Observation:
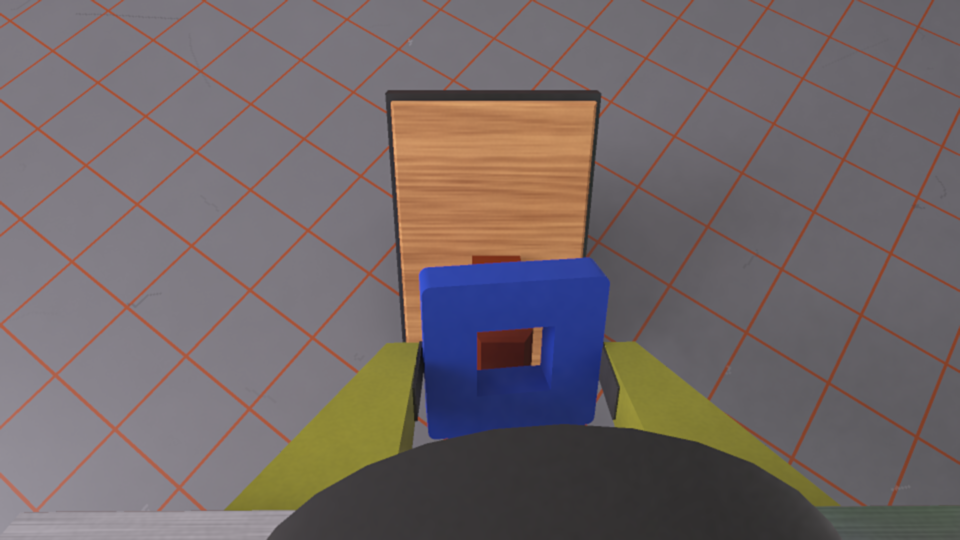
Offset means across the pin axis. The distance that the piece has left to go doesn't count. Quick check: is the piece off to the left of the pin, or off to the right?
It's off to the right.
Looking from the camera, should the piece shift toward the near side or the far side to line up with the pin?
Far side
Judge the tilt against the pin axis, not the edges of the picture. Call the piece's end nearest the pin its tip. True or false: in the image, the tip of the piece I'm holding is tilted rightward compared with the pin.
False
